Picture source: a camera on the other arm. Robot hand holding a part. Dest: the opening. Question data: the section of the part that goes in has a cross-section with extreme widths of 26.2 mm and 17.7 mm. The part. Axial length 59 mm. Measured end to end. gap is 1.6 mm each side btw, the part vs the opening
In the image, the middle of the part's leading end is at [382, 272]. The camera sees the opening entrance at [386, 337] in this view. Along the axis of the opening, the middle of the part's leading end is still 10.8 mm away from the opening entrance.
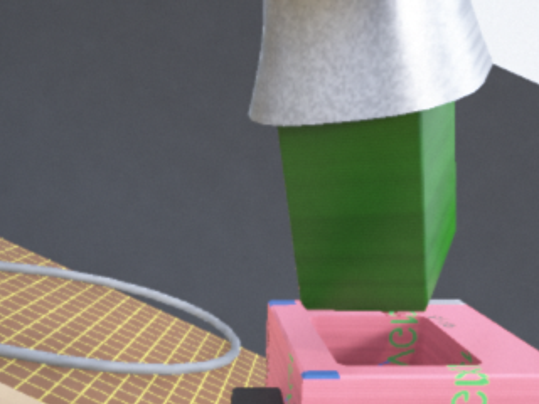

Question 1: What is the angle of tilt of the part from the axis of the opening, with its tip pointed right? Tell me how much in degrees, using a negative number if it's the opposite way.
+7.6
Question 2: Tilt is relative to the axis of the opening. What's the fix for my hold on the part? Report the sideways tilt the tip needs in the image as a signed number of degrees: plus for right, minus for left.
-7.6°
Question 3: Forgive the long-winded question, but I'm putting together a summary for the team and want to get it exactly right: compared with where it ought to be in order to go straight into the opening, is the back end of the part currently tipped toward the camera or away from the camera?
Toward
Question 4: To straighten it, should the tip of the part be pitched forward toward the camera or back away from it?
The tip should be pitched forward toward the camera.
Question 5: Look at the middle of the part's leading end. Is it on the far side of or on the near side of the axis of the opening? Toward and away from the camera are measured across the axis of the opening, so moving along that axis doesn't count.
near side
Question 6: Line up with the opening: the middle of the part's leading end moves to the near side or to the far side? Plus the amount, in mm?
2.7 mm to the far side
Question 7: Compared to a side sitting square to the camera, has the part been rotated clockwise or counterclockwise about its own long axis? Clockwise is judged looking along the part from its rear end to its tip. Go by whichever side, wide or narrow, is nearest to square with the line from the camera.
clockwise
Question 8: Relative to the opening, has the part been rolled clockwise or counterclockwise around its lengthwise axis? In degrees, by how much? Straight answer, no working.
25.9 degrees clockwise
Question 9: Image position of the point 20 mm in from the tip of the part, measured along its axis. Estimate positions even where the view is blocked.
[373, 138]
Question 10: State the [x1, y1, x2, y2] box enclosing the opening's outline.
[307, 315, 486, 366]
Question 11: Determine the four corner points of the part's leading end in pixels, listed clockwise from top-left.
[348, 241], [452, 238], [425, 312], [304, 310]
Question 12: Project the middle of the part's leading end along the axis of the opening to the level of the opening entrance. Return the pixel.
[376, 341]
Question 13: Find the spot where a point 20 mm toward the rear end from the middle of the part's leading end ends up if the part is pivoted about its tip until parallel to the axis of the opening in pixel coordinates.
[394, 132]
